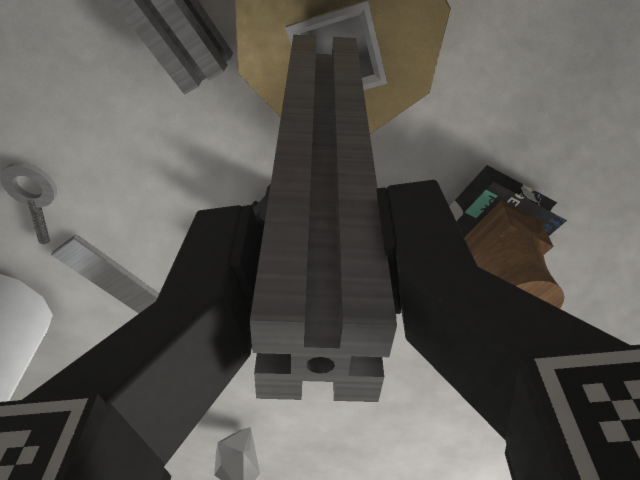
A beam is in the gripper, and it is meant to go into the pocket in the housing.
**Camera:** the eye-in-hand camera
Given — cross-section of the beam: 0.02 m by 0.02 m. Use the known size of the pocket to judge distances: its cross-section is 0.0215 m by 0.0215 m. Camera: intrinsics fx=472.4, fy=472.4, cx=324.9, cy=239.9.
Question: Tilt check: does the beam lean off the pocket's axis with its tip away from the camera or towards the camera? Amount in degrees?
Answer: 0°
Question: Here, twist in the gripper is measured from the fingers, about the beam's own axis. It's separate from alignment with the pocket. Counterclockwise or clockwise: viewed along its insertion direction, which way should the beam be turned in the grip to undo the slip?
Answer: It should be turned counterclockwise in the grip.
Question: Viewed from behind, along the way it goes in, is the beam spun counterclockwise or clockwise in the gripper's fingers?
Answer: clockwise
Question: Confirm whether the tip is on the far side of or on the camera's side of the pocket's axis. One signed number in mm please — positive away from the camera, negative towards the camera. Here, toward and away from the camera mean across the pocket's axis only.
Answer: -1
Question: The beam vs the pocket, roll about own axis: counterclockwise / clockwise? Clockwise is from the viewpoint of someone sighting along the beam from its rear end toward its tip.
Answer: clockwise
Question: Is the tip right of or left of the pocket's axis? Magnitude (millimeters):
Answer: left, 5 mm
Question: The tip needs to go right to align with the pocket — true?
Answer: yes
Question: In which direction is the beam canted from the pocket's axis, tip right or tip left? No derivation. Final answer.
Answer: left
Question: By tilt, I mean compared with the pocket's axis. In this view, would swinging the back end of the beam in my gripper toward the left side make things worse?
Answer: No
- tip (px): (323, 67)
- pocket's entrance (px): (337, 56)
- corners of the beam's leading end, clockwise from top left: (293, 34), (356, 38), (350, 97), (292, 94)
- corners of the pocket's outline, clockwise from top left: (299, 35), (359, 16), (374, 76), (318, 92)
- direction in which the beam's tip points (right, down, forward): [0.00, -0.66, 0.75]
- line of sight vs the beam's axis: 21°
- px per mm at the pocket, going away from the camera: 2.8
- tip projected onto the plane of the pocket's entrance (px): (324, 51)
